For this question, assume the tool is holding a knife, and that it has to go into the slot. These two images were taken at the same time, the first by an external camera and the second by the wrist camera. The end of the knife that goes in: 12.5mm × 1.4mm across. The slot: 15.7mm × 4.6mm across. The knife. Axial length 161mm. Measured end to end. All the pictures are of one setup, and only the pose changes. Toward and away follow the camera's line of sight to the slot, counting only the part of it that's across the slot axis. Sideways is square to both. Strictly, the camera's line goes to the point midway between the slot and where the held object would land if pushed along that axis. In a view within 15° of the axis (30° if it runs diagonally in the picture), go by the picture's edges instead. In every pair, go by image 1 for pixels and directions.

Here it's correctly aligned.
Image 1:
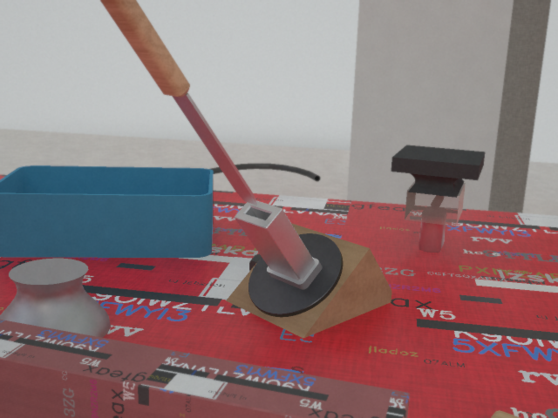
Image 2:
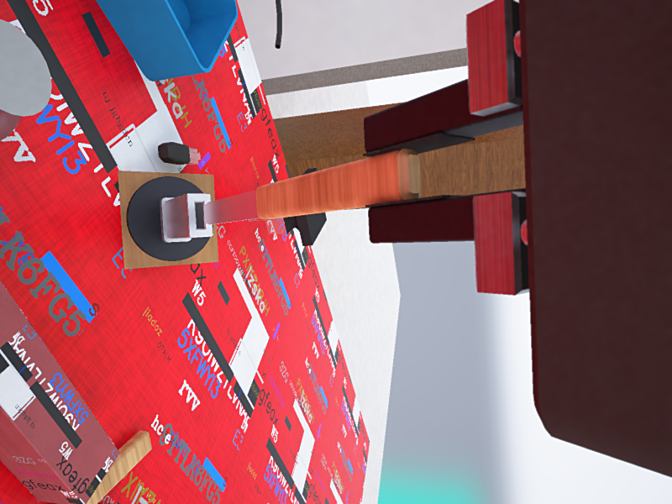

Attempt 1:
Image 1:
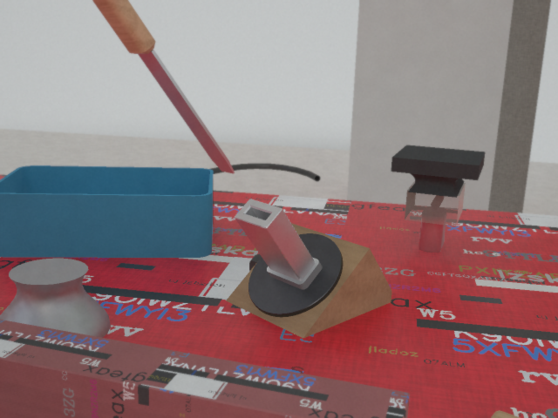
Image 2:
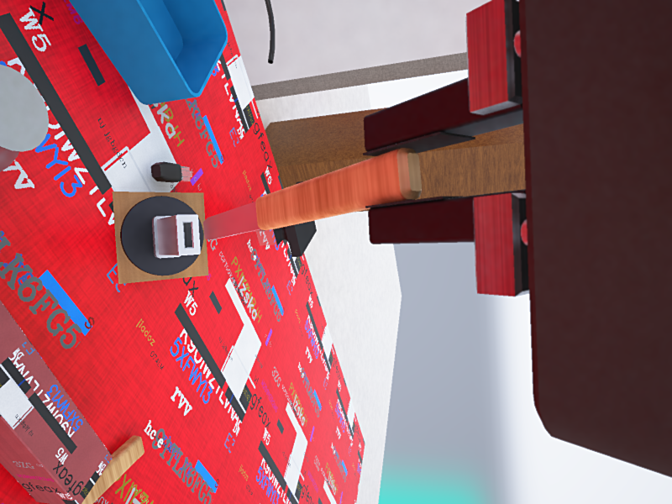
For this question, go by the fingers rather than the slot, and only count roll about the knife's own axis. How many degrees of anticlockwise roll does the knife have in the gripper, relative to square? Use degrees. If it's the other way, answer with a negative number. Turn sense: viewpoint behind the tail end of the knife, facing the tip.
0
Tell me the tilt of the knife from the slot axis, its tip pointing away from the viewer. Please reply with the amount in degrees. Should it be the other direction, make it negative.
-3
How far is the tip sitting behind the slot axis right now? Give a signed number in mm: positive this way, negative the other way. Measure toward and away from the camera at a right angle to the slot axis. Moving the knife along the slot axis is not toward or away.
1.3
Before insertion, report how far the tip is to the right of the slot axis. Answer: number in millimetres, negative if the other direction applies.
-1.1
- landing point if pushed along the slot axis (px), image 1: x=255, y=212
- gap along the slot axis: 29.5 mm

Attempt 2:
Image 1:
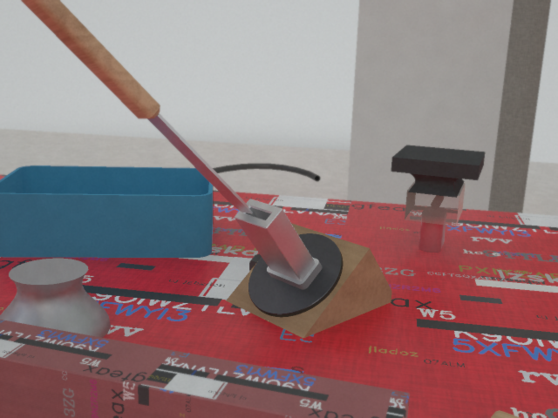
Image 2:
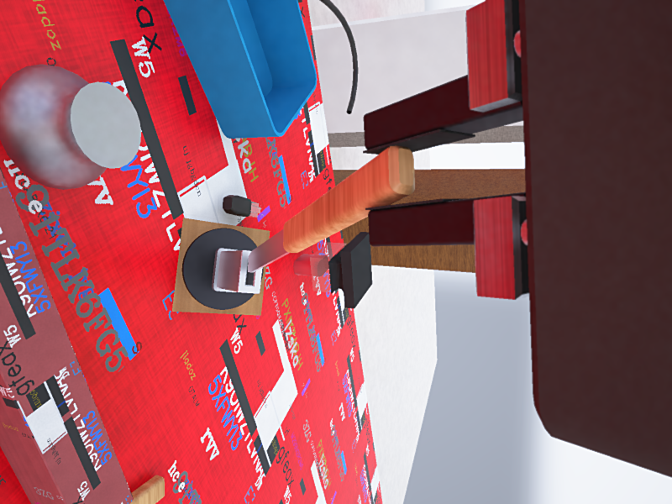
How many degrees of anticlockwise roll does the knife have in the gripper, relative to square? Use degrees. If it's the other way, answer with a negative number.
-9
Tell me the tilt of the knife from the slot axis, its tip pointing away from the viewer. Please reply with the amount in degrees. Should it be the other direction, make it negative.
-6
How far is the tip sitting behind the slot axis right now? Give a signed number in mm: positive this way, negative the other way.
2.9
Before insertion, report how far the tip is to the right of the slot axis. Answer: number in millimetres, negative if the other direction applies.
-4.4
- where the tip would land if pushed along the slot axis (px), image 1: x=248, y=214
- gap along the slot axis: 1.7 mm

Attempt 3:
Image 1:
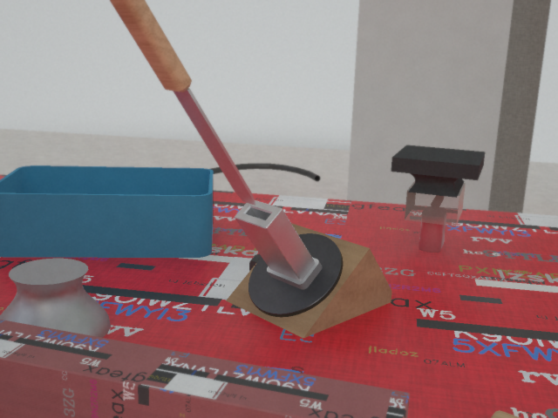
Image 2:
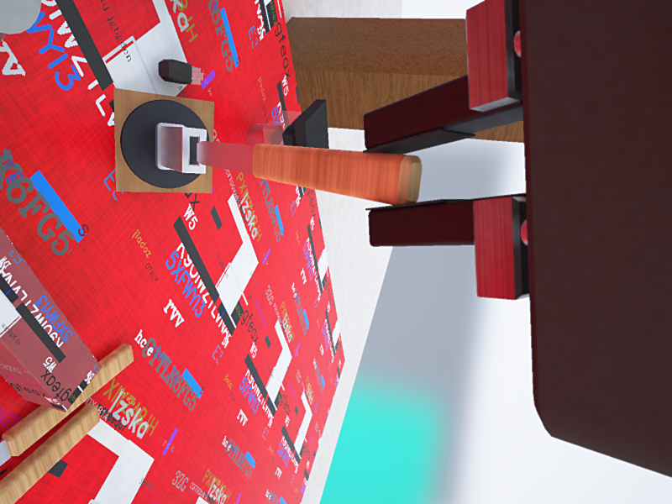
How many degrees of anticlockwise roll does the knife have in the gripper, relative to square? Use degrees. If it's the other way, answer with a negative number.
0
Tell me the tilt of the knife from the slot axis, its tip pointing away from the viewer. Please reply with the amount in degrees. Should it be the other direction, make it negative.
-2
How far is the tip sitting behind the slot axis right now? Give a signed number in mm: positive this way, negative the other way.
-0.6
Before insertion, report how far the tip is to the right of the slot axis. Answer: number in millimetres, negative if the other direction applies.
-0.7
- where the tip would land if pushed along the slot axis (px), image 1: x=256, y=214
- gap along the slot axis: 8.4 mm

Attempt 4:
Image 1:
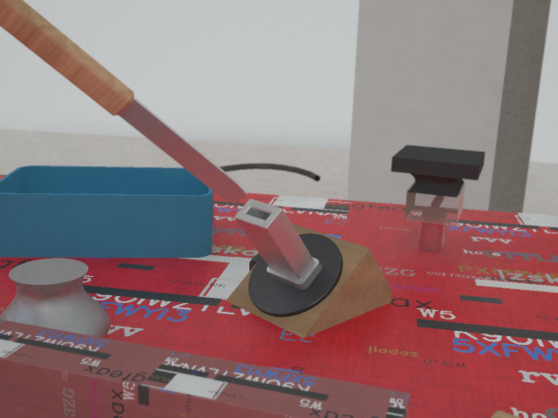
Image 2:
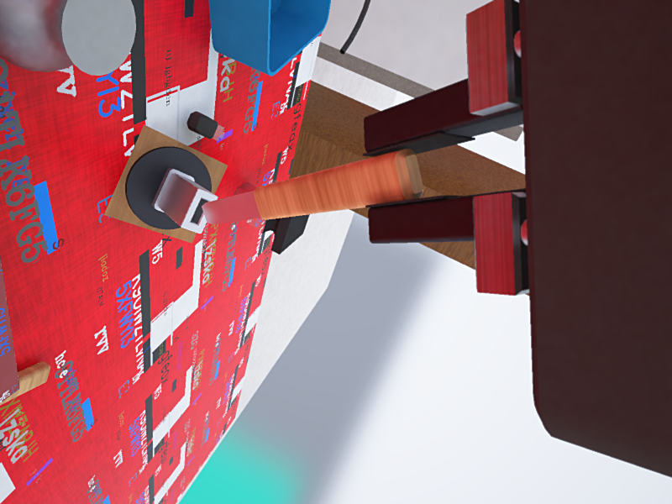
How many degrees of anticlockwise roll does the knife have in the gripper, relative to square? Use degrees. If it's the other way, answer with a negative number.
16
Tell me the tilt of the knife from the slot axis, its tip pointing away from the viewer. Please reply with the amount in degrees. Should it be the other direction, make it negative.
-13
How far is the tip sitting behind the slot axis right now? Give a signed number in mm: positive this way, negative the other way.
-0.1
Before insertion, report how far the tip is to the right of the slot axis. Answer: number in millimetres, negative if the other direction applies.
-3.3
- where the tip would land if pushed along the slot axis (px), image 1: x=252, y=216
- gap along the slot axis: 13.0 mm
